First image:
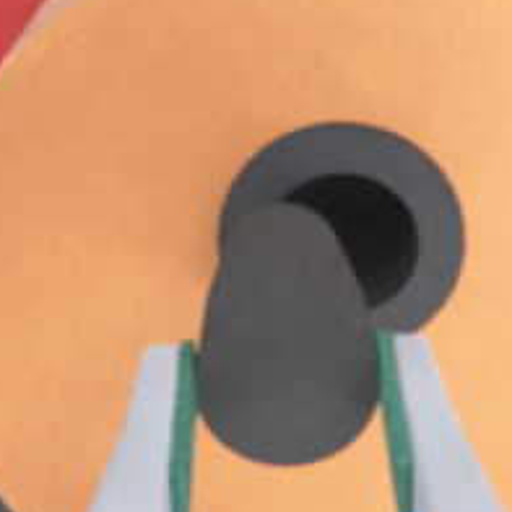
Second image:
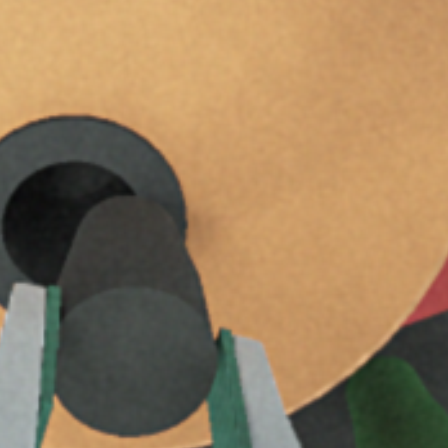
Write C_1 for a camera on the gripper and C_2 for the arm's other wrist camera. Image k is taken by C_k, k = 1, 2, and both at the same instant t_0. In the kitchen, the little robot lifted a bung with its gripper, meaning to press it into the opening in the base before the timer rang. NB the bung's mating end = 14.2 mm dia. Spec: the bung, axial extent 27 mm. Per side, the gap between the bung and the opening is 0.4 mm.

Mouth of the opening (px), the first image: [341, 245]

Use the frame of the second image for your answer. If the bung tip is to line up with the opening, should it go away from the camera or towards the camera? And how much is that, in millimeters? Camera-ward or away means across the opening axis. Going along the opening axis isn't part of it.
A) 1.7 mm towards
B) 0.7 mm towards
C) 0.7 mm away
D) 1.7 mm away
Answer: A

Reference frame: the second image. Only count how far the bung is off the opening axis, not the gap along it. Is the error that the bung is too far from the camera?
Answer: Yes
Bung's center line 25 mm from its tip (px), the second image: [132, 354]
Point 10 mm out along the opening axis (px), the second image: [76, 268]
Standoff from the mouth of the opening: 1.4 mm
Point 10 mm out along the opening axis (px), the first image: [342, 288]
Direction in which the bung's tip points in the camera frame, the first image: [-0.08, -0.41, 0.91]
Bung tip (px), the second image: [127, 242]
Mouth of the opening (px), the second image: [73, 228]
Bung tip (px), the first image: [282, 255]

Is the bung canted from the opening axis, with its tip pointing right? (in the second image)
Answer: Yes

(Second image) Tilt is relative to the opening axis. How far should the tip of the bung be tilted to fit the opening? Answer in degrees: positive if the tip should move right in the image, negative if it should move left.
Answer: -2.5°
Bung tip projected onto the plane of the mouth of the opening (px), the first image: [282, 250]

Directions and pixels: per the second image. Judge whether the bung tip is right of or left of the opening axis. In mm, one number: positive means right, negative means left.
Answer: 5.4
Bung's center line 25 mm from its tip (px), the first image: [287, 375]
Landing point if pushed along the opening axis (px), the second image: [127, 237]

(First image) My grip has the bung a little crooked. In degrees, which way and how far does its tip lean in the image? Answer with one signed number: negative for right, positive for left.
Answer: 2.7°

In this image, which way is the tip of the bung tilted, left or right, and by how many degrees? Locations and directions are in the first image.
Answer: Left, 2.7 degrees

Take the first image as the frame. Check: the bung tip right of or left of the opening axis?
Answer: Left

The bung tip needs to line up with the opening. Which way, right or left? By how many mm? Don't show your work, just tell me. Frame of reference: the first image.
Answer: Right, 5.7 mm
